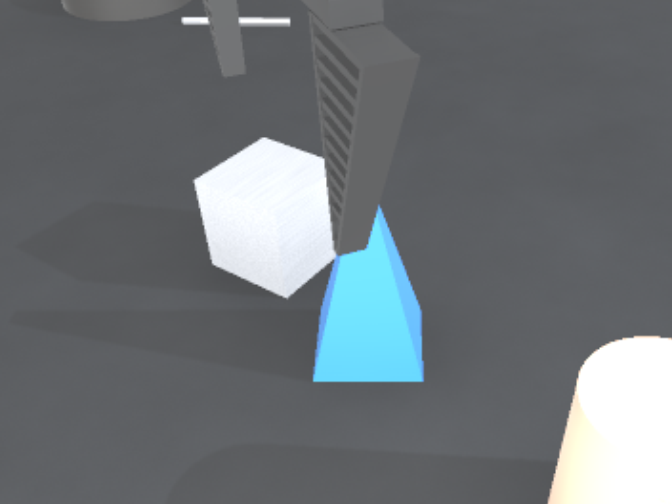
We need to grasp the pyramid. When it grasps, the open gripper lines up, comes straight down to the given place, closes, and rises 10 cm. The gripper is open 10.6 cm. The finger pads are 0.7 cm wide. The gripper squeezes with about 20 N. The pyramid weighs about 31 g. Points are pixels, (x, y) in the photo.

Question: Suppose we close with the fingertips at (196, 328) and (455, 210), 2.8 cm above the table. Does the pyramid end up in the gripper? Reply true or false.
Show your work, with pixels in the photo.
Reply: Way in: clear.
The fingers overlap it by 1.5 cm from their tips.
They meet a corner or a slope.
That's too steep for friction to hold.
Answer: false
